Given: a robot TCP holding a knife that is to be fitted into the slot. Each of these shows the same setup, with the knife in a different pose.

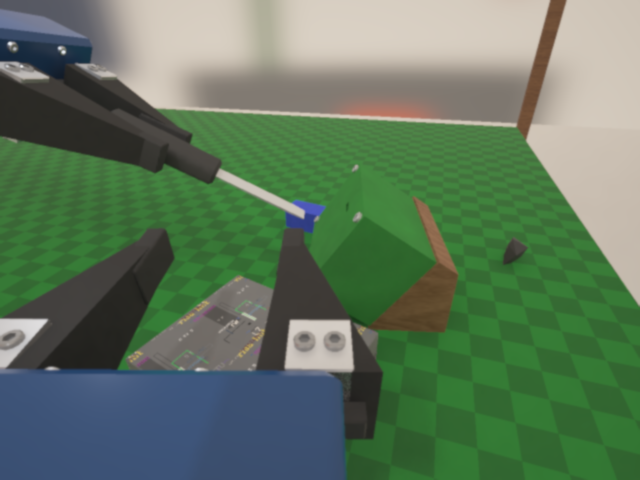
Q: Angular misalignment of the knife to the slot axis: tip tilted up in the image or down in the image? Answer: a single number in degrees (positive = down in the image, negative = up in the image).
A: -6
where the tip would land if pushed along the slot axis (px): x=333, y=233

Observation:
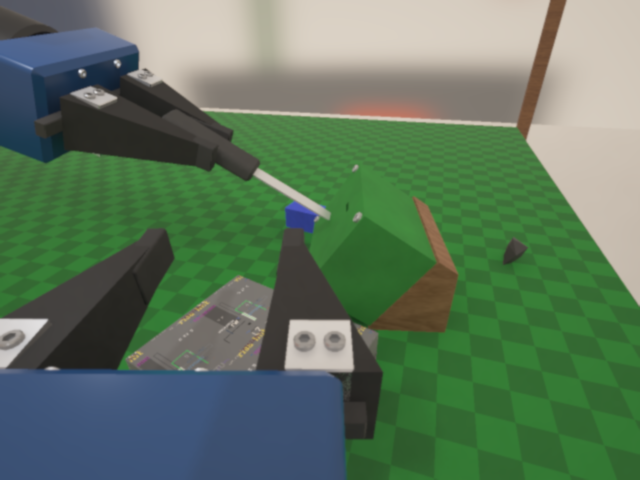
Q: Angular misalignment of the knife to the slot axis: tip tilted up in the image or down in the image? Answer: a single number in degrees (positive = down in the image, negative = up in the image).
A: -1
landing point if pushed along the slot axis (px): x=335, y=220

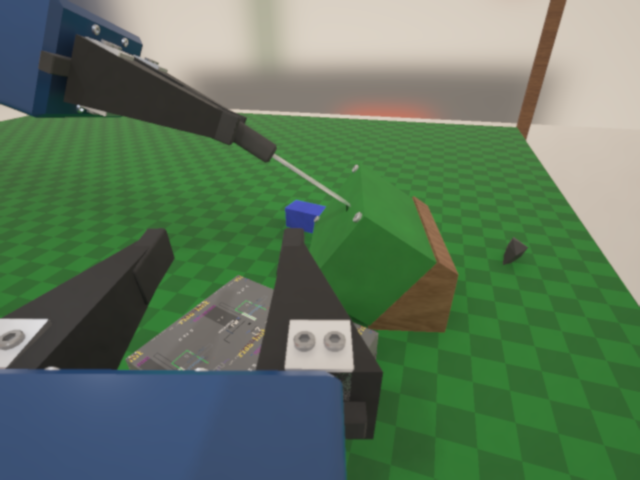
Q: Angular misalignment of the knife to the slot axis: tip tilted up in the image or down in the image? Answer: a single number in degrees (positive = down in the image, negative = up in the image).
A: 0
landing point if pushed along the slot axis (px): x=350, y=205

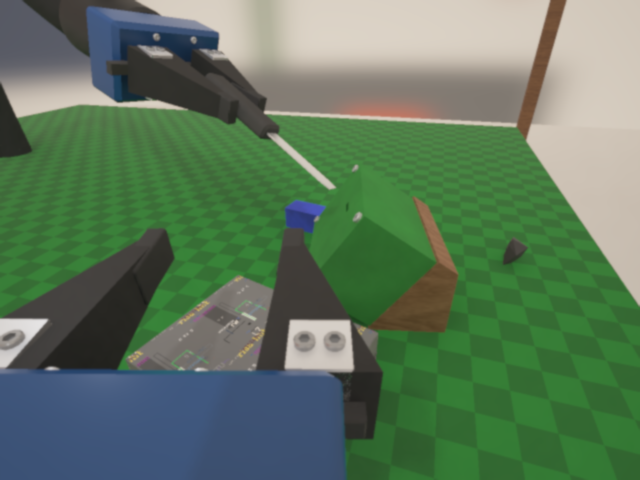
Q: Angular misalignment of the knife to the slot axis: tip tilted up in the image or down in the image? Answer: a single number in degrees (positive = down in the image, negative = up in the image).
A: +9
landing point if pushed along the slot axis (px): x=351, y=201

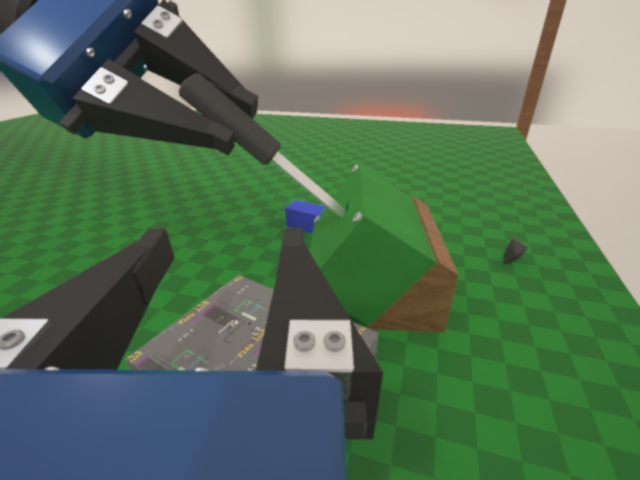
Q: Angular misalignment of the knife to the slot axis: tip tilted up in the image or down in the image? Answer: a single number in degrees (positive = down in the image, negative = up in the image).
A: +7
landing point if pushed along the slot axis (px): x=343, y=213

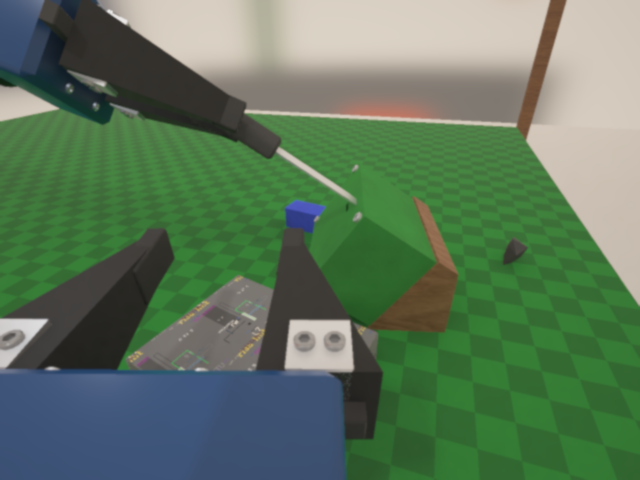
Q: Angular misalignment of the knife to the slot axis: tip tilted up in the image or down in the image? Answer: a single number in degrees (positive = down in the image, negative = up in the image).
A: 0
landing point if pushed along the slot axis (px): x=356, y=202

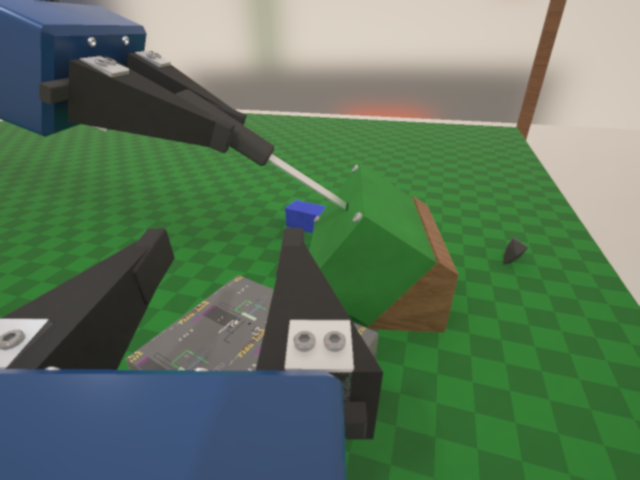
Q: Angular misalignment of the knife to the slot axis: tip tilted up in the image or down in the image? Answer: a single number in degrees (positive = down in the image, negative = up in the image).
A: 0
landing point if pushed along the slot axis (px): x=347, y=207

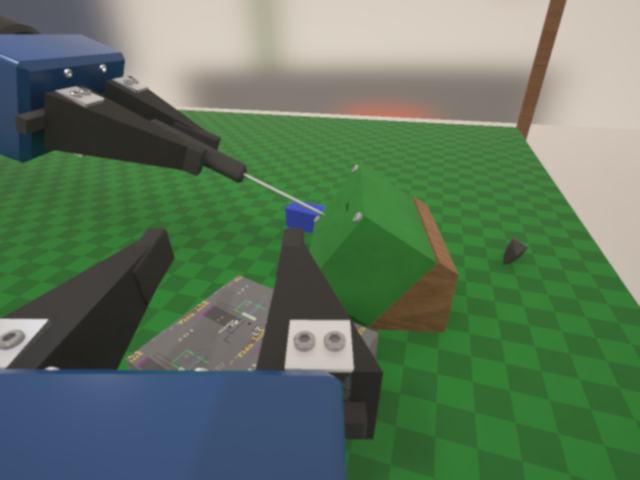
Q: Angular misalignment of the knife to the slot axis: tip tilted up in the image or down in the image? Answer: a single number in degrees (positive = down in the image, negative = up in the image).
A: -6
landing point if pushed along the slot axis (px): x=334, y=222
